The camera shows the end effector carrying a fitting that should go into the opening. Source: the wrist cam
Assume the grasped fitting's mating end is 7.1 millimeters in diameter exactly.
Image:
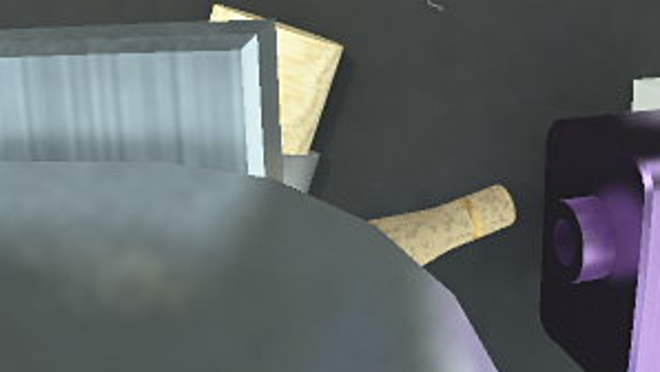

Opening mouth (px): (563, 242)
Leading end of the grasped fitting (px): (504, 204)
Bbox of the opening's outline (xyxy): [553, 219, 574, 265]
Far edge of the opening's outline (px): (554, 243)
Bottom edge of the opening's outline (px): (566, 265)
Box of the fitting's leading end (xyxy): [493, 184, 515, 224]
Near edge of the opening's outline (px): (574, 241)
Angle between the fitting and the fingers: 68°
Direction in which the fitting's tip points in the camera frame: [0.91, -0.28, 0.30]
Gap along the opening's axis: 11.6 mm
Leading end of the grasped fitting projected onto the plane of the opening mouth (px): (565, 195)

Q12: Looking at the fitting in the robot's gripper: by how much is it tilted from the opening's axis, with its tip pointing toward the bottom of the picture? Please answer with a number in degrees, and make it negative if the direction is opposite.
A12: -13

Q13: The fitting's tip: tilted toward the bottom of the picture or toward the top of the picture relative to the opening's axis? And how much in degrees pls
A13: 13° up

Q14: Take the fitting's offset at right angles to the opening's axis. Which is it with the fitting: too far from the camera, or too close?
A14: Too close to the camera, 3.1 mm.

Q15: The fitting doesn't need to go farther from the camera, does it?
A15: Yes, it does.

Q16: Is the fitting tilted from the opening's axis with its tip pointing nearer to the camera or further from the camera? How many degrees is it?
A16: 2° further

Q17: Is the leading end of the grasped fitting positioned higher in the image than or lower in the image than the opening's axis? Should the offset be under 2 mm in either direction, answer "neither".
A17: Higher

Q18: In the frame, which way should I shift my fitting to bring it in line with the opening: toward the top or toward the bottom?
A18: bottom
